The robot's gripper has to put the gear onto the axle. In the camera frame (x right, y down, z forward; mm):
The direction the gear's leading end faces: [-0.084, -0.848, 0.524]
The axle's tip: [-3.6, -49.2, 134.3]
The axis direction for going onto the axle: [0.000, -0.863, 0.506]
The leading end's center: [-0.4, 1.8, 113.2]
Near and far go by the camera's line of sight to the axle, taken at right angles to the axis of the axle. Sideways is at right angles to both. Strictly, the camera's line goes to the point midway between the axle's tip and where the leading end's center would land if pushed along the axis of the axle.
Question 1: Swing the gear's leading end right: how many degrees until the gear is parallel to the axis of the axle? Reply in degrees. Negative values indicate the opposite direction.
4.8

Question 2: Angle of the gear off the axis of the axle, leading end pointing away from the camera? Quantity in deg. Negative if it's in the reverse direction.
1.4

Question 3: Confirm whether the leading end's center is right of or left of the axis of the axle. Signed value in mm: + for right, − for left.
3.3

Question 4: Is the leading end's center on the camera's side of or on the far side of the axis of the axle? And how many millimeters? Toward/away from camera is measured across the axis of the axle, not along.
7.5 mm to the far side
